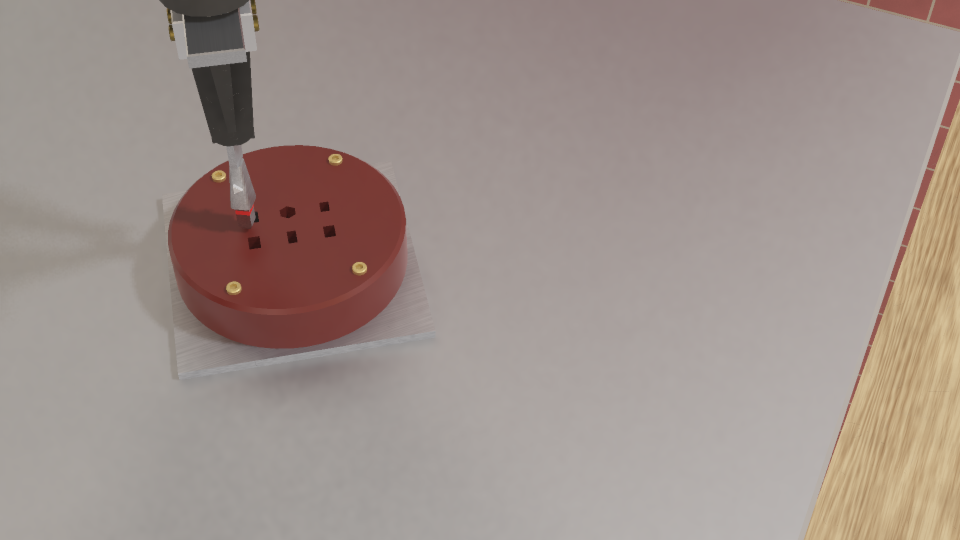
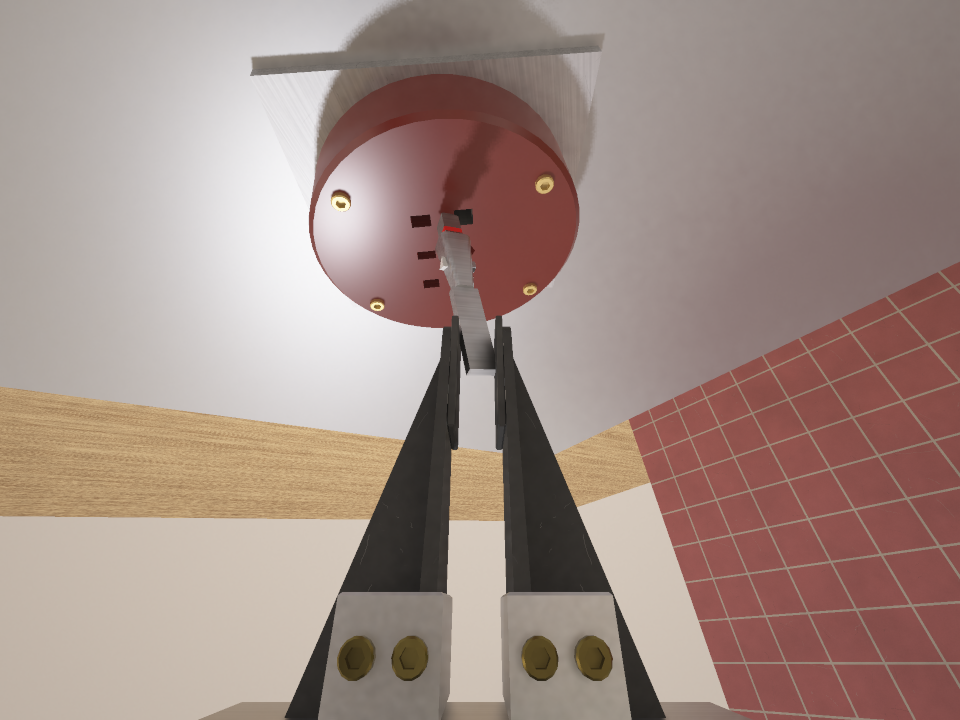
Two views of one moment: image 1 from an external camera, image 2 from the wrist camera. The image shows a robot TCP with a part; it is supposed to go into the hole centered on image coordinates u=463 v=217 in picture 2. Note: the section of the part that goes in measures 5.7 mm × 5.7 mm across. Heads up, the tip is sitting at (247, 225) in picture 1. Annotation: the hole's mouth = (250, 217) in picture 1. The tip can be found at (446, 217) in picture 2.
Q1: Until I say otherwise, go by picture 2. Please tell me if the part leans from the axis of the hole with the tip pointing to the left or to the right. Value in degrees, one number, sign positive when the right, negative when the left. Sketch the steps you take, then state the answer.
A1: Tip at (446, 217)
50 mm back along its center line: (474, 339)
If it were straight, that would be at (461, 341)
The difference has a component of 13.9 px to the right
At about 3.79 px/mm, that's 13.9 / 3.79 = 3.7 mm
Its rear end leans asin(3.7 / 50) = 4° that way, so its tip points to the left
Answer: -4

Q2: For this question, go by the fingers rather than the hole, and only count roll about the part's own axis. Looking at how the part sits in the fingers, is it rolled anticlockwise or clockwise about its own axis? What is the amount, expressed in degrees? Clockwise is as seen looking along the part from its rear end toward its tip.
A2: 20° clockwise

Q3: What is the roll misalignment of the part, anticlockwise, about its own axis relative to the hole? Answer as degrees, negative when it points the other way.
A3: -21

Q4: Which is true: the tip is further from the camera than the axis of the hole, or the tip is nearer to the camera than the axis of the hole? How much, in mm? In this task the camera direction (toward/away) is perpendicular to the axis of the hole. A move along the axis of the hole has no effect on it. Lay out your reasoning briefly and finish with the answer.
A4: Picture 2: tip at (446, 217), hole at (463, 217)
Picture 1: tip at (247, 225), hole at (250, 217)
Let g be the gap along the axis, d the offset away from picture 2's camera, and s the offset to the right in picture 2
s ≈ -5.7 mm
In picture 2 it looks -0.8 mm out along the axis: 0.62 g + 0.78 d + 0.03 s = -0.8
In picture 1 it looks -1.7 mm across the axis (right is positive): 1.0 d - 0.04 s = -1.7
Solving: g = 1.4 mm, d = -1.9 mm
Answer: 1.9 mm nearer

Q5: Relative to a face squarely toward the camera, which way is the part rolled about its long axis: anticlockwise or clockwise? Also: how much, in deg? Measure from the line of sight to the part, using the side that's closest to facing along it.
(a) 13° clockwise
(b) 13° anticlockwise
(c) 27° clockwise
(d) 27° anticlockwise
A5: c
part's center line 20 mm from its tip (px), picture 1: (240, 187)
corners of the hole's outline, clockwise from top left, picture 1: (242, 213), (257, 211), (259, 221), (243, 224)
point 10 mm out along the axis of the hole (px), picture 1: (247, 200)
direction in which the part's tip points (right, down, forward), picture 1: [0.01, 0.73, 0.69]
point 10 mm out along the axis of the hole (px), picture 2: (466, 237)
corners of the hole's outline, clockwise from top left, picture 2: (453, 210), (472, 208), (473, 224), (454, 225)
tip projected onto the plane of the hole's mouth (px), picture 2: (446, 214)
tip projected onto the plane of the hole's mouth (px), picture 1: (248, 228)

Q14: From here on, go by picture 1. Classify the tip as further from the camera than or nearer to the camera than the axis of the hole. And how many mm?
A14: 5.8 mm nearer

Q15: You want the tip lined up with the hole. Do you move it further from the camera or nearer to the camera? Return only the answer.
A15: further

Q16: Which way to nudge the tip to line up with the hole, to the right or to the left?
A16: right

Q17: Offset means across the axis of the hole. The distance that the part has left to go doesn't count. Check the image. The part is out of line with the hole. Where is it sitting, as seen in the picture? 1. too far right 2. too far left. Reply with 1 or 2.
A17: 2

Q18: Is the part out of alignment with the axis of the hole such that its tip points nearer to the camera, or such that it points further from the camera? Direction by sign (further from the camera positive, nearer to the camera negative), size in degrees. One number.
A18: -4

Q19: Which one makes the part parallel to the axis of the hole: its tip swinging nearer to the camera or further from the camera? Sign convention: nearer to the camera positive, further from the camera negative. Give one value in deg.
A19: -4
